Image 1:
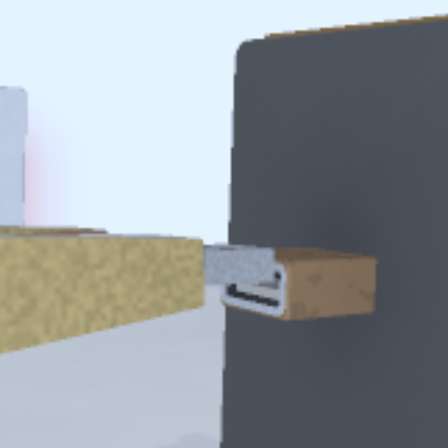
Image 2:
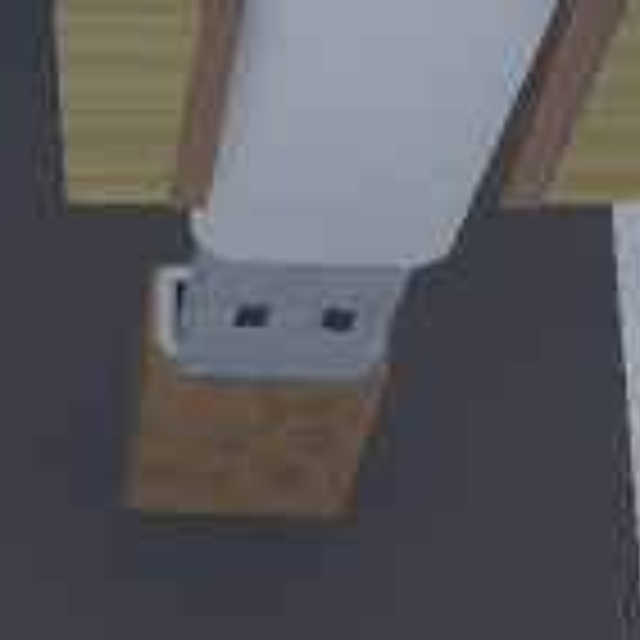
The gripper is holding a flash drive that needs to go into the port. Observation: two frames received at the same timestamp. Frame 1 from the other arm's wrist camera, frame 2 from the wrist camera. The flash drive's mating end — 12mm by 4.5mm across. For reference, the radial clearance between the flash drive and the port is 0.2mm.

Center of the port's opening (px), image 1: (252, 284)
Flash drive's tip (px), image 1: (250, 262)
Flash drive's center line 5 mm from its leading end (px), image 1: (219, 263)
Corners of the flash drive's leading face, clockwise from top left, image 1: (227, 243), (275, 248), (275, 282), (226, 275)
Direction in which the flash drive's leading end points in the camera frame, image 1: [0.80, -0.01, 0.60]
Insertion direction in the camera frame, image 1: [0.77, -0.02, 0.64]
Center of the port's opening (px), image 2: (269, 314)
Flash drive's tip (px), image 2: (272, 349)
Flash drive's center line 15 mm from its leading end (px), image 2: (331, 173)
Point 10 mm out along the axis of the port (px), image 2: (298, 200)
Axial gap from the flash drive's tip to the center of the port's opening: 0.5 mm
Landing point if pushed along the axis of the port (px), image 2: (271, 354)
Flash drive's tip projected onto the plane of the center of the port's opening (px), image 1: (253, 262)
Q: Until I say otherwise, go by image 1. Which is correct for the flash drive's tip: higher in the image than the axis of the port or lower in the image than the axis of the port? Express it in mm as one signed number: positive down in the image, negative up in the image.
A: -3.0
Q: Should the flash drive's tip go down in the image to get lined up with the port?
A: Yes
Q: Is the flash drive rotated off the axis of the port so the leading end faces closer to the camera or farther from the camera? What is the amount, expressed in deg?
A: 3° closer
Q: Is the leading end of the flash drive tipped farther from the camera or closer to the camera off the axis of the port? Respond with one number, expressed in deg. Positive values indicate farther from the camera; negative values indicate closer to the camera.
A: -3
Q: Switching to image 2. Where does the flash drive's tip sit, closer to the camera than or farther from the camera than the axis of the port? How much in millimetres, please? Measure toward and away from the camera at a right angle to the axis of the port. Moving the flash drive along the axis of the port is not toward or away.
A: 3.0 mm closer
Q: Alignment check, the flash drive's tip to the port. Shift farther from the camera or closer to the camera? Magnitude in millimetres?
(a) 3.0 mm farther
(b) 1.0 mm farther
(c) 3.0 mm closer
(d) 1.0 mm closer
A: a
